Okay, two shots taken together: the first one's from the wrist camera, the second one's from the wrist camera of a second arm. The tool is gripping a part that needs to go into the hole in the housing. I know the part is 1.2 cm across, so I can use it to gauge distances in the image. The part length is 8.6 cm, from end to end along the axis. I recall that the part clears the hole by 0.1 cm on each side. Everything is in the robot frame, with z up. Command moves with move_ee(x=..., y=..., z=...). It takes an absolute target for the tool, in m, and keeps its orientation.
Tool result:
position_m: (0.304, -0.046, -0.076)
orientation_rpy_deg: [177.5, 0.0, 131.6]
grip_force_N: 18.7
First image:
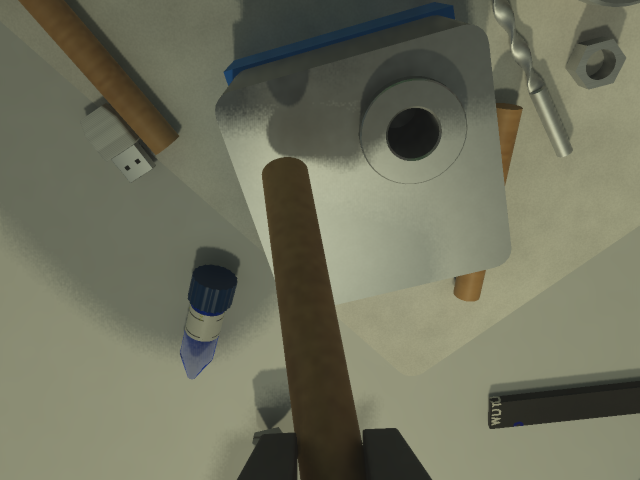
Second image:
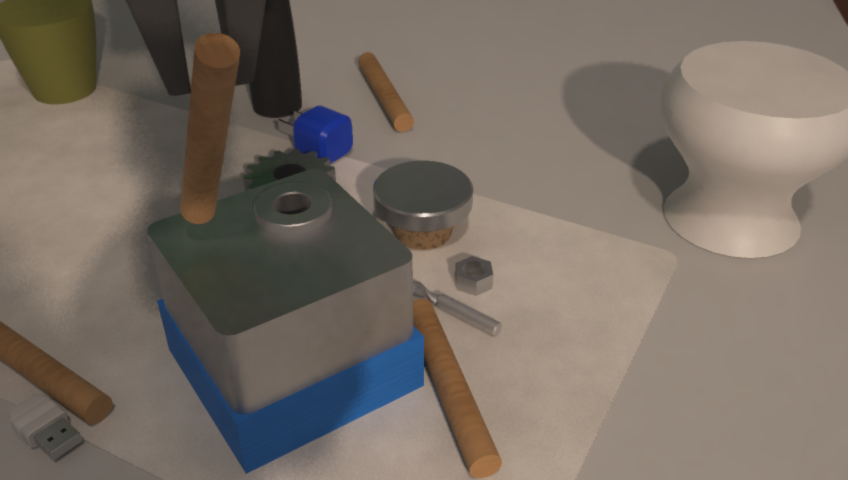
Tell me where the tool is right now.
(0.304, -0.046, -0.076)

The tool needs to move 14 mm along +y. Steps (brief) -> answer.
Now at (0.304, -0.046, -0.076)
Move by (0.000, 0.014, 0.000)
x: 0.304 + 0.000 = 0.304
y: -0.046 + 0.014 = -0.032
z: -0.076 + 0.000 = -0.076
Final answer: move_ee(x=0.304, y=-0.032, z=-0.076)
